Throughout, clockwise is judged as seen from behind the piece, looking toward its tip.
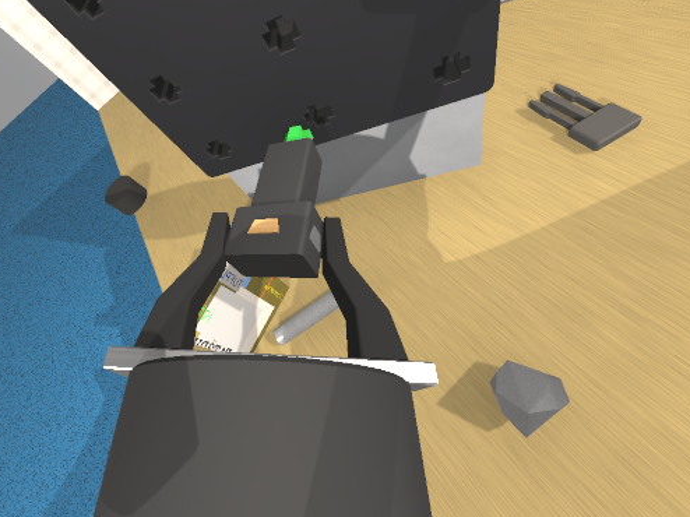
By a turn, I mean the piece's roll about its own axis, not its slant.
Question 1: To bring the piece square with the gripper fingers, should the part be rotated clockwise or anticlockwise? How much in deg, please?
26° clockwise
